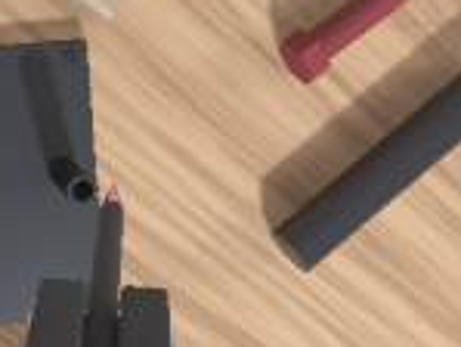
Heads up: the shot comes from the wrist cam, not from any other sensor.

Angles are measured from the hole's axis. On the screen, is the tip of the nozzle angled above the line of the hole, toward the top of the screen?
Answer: Yes
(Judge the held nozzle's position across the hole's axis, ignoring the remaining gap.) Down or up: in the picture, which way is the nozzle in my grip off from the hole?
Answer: up
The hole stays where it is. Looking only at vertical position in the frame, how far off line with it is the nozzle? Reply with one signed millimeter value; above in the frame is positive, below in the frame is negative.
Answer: +3 mm
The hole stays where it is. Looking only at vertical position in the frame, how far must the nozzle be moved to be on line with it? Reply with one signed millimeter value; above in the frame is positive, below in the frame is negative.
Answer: -3 mm
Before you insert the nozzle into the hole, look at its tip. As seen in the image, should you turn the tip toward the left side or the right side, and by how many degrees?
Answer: The left side, 18 degrees
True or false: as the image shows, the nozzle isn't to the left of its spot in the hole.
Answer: True
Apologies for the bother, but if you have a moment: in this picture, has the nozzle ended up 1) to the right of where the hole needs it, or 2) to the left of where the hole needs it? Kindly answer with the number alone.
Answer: 1
